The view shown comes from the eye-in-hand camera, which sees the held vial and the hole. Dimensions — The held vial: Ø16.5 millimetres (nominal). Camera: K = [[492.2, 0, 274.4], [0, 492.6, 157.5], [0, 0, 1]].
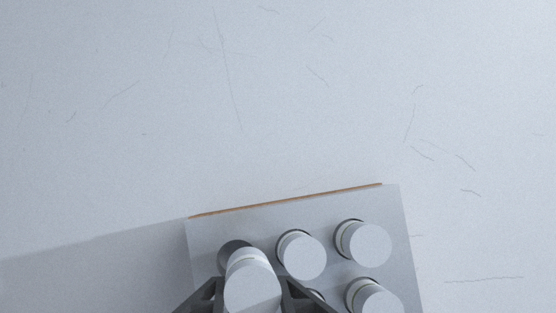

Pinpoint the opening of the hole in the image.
(237, 260)
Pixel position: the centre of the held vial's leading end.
(248, 267)
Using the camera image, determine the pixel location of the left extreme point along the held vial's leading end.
(228, 267)
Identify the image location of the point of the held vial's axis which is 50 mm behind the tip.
(252, 293)
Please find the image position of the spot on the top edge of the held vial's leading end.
(248, 248)
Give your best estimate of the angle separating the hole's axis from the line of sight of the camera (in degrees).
8°
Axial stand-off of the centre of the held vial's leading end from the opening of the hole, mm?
Hard to tell when looking along the axis: probably 5 to 28 mm. A look from the side would settle it.
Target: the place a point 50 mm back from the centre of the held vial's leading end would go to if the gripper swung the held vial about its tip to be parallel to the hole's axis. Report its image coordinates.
(252, 293)
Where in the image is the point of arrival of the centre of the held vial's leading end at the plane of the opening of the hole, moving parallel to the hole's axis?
(246, 260)
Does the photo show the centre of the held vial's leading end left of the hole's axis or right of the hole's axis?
right
